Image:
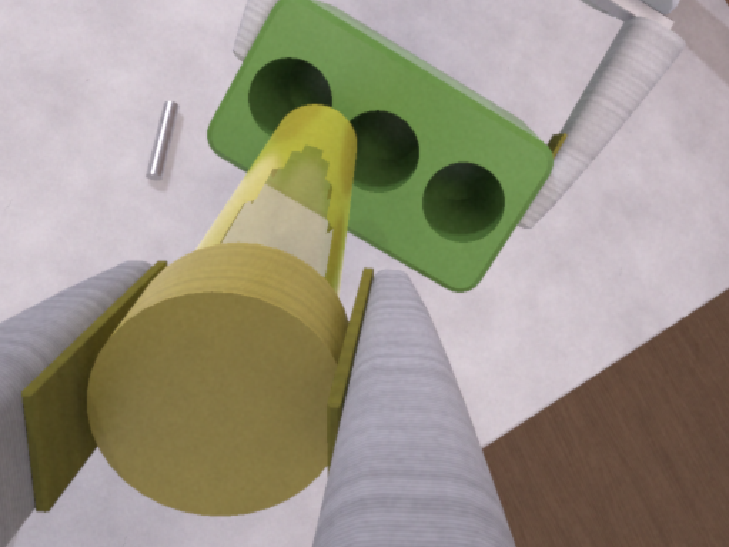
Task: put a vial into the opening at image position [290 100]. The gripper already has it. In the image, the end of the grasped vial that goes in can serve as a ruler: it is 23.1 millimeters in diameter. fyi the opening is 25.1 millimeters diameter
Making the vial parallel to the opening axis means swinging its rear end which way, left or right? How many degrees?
left, 5°

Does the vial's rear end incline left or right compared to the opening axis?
right

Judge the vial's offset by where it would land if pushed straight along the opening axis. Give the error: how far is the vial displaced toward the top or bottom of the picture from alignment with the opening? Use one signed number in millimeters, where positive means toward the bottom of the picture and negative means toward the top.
+11.4 mm

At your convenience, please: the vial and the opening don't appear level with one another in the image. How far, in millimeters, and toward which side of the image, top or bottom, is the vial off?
Toward the bottom, 11.4 mm

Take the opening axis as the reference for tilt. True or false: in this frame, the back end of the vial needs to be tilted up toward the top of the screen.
True

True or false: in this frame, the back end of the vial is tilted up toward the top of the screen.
False

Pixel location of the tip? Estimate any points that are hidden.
[316, 144]

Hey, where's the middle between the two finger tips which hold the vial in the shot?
[266, 307]

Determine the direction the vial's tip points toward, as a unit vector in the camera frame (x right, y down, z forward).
[-0.06, -0.25, 0.97]

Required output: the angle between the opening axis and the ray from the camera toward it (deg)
13°

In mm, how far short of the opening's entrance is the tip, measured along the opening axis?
Unclear from nearly end-on: roughly 0 to 18 mm. A look from the side would settle it.

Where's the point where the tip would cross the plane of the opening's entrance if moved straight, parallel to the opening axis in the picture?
[322, 138]

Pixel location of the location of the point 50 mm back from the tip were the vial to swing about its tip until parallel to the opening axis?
[275, 181]
